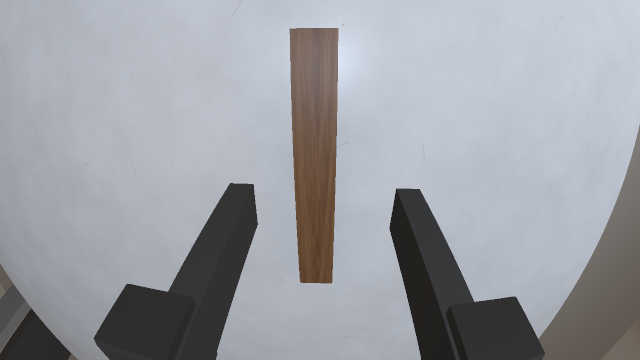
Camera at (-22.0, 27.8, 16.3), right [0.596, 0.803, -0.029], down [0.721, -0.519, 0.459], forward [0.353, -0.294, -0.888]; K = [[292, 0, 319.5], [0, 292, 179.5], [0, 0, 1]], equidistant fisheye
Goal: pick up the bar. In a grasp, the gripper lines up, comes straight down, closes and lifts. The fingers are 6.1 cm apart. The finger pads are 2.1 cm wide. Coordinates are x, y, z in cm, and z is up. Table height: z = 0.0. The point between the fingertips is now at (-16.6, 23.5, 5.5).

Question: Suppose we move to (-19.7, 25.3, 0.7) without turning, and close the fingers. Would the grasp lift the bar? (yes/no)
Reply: yes
